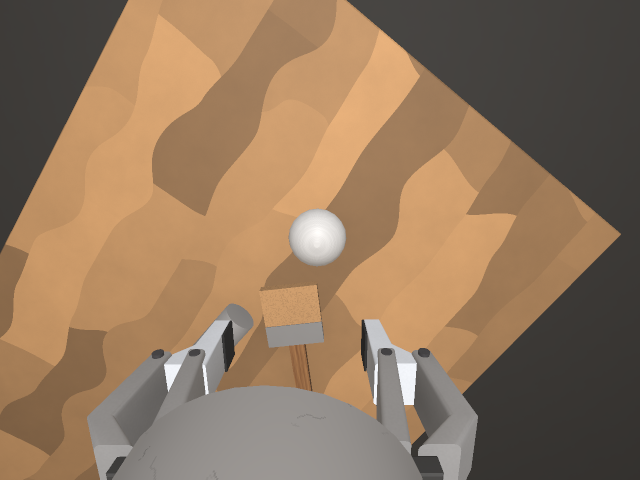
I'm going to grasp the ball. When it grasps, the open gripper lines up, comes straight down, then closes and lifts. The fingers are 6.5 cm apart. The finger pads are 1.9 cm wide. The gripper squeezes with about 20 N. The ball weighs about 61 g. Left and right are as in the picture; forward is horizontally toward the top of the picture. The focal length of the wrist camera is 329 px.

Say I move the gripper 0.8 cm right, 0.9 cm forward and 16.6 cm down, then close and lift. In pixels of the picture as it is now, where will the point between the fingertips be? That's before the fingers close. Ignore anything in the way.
[318, 239]

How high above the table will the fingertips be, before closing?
3.6 cm

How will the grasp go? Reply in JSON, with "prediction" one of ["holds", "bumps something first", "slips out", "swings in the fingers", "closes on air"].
{"prediction": "holds"}
